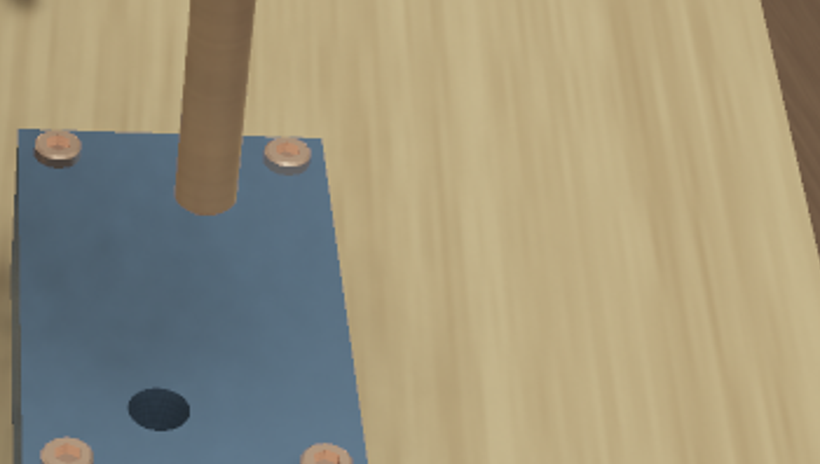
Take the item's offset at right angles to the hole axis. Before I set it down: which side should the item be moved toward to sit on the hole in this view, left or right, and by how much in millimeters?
Left, 3 millimeters
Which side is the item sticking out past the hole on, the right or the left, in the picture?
right
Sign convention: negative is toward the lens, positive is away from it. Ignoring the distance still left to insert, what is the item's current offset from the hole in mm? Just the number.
3
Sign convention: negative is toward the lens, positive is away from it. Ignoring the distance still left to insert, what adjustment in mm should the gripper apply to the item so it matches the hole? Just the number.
-3
